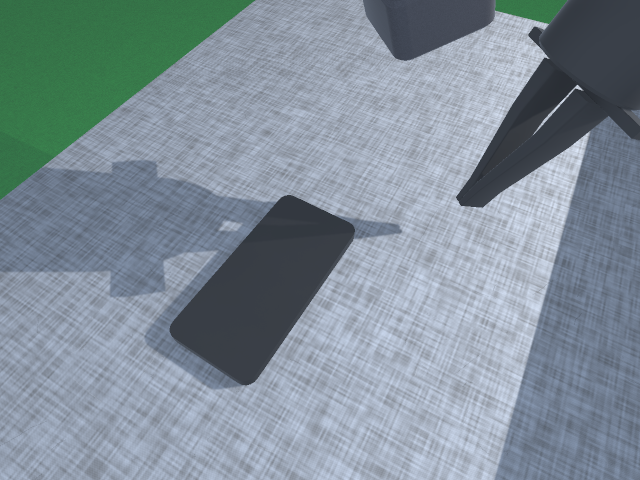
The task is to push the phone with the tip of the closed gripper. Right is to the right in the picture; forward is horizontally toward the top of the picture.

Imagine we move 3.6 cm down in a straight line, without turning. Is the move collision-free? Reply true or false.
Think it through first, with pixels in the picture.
Path of the gripper's tip: (469, 202) to (456, 232)
Height above the table: 3.3 cm to -0.3 cm
After 3.0 cm, a finger hits the table at (468, 226).
Answer: false
